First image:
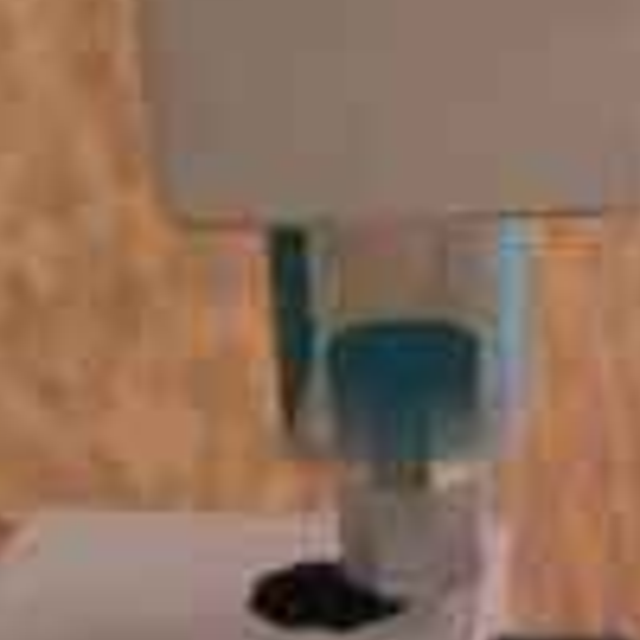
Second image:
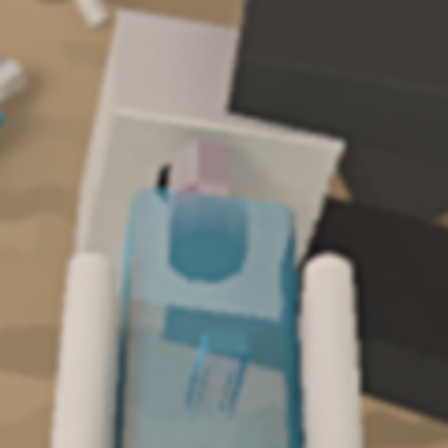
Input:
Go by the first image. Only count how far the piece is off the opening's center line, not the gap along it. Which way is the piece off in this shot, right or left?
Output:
It's off to the right.
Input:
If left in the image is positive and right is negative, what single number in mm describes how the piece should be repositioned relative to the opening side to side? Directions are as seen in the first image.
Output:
+5 mm
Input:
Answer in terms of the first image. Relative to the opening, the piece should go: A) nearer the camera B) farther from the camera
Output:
B
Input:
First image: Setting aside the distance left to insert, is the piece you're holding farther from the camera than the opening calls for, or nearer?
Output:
Nearer
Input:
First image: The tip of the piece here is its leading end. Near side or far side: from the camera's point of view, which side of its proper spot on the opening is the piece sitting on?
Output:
Near side
